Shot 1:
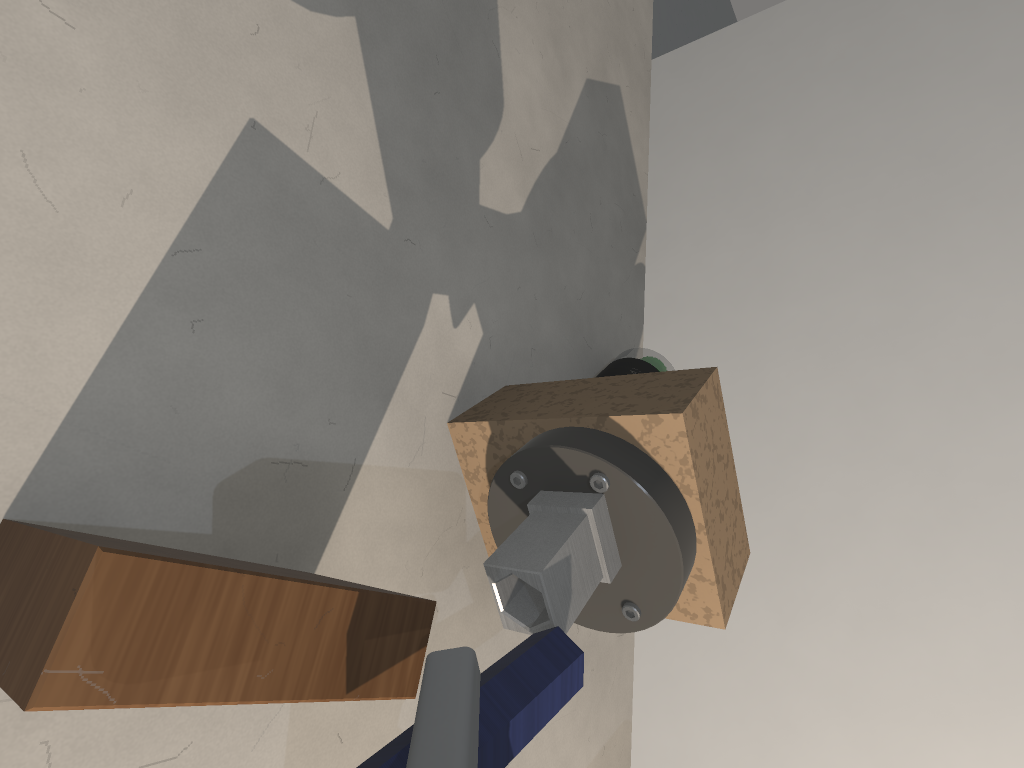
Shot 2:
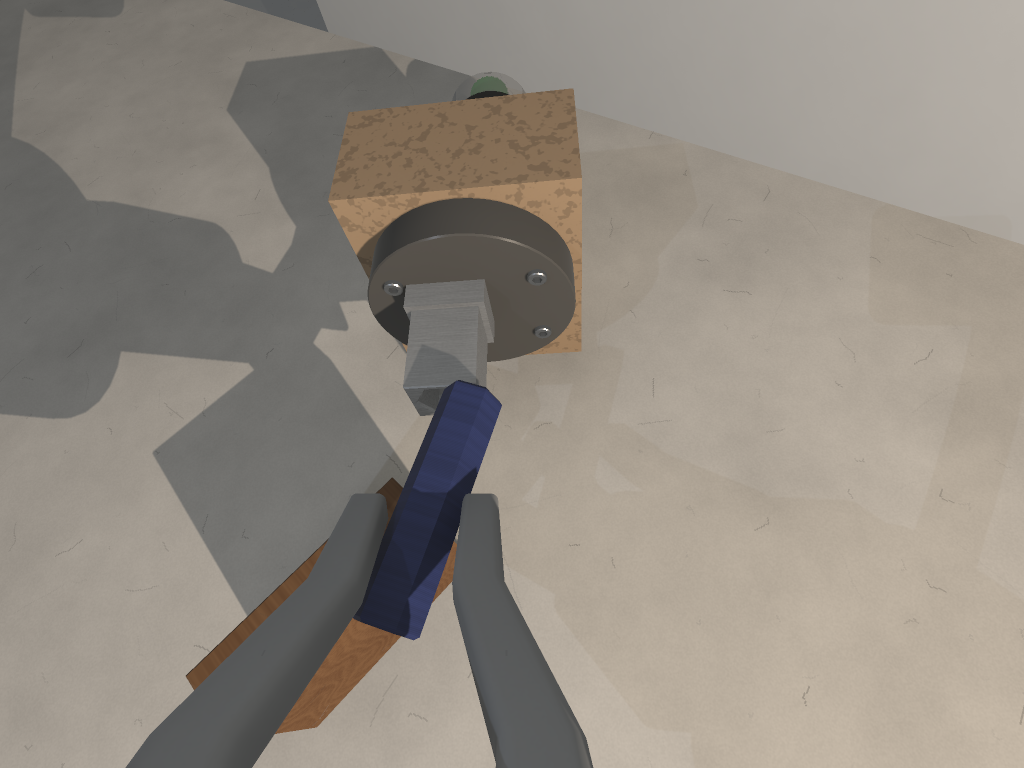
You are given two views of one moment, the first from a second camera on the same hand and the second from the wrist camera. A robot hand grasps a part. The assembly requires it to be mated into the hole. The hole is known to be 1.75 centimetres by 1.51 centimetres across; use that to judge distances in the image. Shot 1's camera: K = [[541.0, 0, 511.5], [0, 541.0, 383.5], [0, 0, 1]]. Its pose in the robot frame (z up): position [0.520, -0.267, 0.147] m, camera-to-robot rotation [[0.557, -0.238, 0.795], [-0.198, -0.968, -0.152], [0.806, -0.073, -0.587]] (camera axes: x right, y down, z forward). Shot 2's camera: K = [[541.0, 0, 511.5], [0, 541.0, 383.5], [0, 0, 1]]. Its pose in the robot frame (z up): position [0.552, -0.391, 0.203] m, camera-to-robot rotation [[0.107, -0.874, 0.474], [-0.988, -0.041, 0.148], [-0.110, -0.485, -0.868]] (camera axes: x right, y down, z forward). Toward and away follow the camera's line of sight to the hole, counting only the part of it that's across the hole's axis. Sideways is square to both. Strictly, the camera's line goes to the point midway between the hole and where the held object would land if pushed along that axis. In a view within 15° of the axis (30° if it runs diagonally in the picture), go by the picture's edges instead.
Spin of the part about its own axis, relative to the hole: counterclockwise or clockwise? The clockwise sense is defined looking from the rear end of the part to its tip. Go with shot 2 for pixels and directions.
clockwise
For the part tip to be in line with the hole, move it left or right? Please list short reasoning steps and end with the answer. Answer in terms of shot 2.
Tip at (474, 394), hole at (446, 401)
Gap along the axis ≈ 4.3 mm
Pushed straight in, it lands at (474, 380)
Its miss has a component of 27.5 px right
Scale that way ≈ 3.4 px/mm
Offset = 27.5 / 3.4 = 8.1 mm
So: left
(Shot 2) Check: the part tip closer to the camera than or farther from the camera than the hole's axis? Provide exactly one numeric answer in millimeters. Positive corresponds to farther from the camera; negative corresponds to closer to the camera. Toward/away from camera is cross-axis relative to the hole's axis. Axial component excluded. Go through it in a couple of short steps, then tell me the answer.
Shot 2: tip at (474, 394), hole at (446, 401)
Shot 1: tip at (559, 657), hole at (520, 603)
Let g be the gap along the axis, d the offset away from shot 2's camera, and s the offset to the right in shot 2
s ≈ 8.1 mm
In shot 2 it looks -2.5 mm out along the axis: 0.89 g + 0.46 d - 0.01 s = -2.5
In shot 1 it looks 15.9 mm across the axis (right is positive): -0.85 d + 0.52 s = 15.9
Solving: g = 4.4 mm, d = -13.8 mm
So: -13.8
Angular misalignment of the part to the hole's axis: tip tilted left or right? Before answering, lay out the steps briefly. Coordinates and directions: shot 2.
Tip at (474, 394)
50 mm back along its center line: (405, 571)
If it were straight, that would be at (467, 580)
The difference has a component of 62.3 px left
At about 4.22 px/mm, that's 62.3 / 4.22 = 14.8 mm
Its rear end leans asin(14.8 / 50) = 17° that way, so its tip points right
So: right
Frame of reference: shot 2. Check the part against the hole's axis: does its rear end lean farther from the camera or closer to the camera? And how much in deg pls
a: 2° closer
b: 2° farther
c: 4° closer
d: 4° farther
d
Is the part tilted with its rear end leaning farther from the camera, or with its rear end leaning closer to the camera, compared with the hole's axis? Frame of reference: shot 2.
farther
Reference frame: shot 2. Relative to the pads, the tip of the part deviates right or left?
right
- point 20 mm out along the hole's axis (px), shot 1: (477, 657)
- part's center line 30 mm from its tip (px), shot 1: (486, 721)
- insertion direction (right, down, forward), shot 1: [0.53, -0.34, 0.77]
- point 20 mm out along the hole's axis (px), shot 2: (442, 463)
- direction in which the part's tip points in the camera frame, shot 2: [0.30, -0.85, 0.44]
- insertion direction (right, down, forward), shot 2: [0.00, -0.87, 0.49]
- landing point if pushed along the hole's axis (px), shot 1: (567, 645)
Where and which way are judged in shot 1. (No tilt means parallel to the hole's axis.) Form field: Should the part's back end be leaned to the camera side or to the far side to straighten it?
The back end should be leaned 14° to the far side.
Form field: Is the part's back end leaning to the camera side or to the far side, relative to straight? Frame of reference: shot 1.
The back end leans 14° to the camera side.
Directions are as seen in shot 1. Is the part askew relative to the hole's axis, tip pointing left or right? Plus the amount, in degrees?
right, 11°
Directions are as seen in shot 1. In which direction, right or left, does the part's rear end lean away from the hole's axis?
left
